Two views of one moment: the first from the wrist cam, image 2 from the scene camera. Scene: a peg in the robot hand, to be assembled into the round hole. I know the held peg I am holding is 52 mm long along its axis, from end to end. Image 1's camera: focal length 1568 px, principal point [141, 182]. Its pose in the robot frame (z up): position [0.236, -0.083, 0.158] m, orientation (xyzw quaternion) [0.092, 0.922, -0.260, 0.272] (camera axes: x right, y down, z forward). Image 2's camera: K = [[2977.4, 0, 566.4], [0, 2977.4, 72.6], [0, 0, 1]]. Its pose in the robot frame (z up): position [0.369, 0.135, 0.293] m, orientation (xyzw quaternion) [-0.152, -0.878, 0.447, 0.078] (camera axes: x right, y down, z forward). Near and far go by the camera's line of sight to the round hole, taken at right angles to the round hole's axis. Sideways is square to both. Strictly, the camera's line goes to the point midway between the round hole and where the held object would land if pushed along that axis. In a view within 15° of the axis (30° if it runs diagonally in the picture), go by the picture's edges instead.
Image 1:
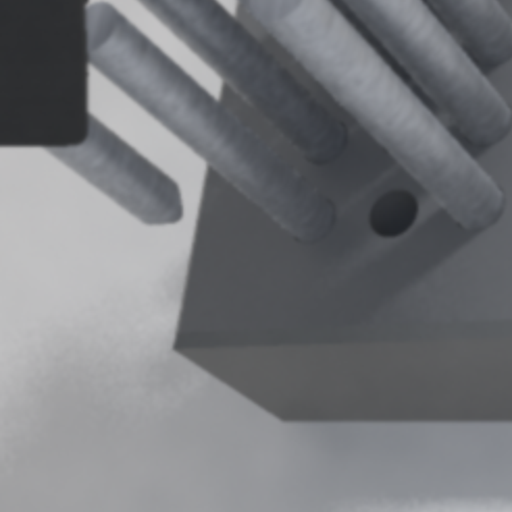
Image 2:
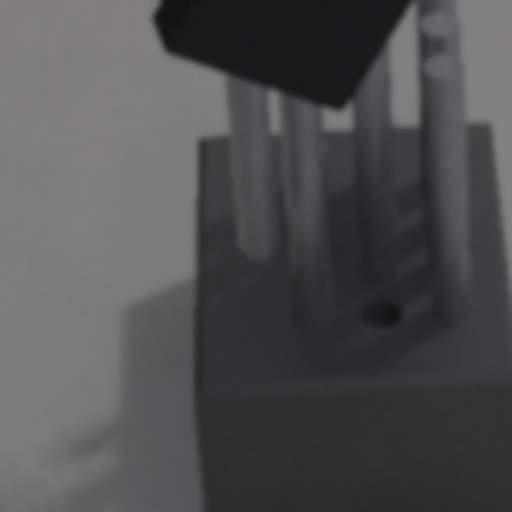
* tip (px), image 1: [174, 214]
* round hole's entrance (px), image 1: [393, 213]
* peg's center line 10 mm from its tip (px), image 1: [118, 171]
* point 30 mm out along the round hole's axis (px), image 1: [248, 74]
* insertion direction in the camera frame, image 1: [0.55, 0.43, 0.72]
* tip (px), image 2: [260, 259]
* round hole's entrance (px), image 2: [382, 314]
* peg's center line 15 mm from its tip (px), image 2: [253, 169]
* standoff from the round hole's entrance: 15.9 mm
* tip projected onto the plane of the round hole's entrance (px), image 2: [267, 350]
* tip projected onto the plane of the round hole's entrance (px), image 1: [254, 275]

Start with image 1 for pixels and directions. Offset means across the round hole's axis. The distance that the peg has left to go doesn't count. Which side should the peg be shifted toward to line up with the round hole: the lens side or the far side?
the lens side

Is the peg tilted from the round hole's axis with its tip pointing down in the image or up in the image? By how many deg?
0°

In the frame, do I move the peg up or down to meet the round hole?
up

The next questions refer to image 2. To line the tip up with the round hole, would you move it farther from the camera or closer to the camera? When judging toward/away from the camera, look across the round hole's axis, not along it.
farther
